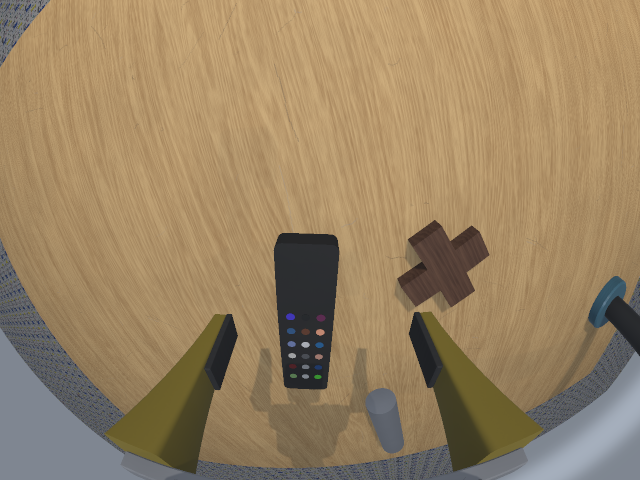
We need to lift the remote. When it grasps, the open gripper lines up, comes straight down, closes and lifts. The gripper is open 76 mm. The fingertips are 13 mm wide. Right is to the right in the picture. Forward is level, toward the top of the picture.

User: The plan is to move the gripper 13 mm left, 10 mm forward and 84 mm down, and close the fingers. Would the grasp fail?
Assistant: Yes.

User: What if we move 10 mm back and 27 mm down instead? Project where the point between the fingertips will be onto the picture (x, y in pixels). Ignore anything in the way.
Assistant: (322, 305)

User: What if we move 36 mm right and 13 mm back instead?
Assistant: (400, 345)

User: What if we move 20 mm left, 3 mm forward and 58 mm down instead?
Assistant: (289, 256)

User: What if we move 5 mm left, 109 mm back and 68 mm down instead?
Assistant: (316, 362)
